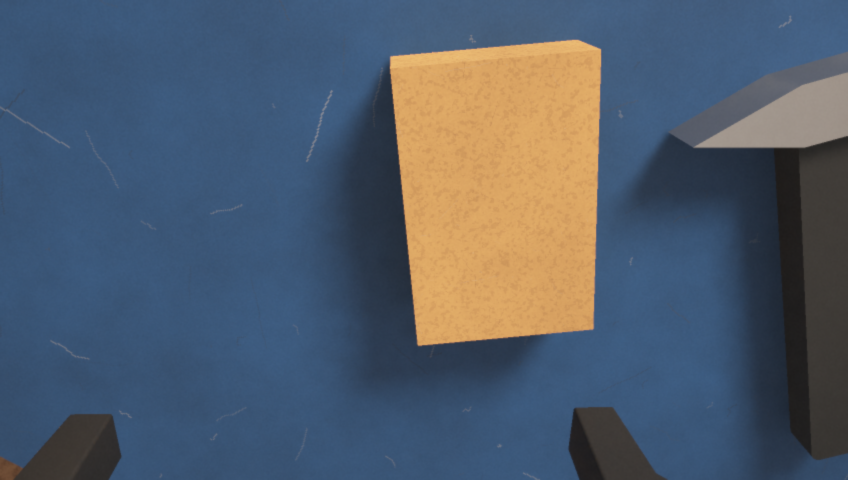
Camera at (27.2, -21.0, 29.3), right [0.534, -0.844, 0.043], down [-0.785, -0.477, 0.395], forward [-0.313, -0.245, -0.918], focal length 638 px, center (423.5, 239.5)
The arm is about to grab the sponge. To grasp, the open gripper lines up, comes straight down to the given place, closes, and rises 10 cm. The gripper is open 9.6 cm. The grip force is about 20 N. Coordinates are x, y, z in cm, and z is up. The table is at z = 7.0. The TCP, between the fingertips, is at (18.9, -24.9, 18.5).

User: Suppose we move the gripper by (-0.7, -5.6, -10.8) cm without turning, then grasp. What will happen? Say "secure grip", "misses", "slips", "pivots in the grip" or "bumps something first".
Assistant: slips

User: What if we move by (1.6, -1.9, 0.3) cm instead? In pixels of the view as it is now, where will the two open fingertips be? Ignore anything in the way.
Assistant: (229, 428) and (690, 421)

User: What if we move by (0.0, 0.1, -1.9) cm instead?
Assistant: (145, 380) and (548, 375)

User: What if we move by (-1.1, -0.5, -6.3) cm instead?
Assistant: (200, 329) and (510, 326)

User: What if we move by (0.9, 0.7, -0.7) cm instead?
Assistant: (116, 372) and (563, 367)

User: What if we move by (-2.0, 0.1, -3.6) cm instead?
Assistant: (137, 394) and (489, 390)

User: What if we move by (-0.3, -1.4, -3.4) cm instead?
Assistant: (213, 378) and (572, 374)
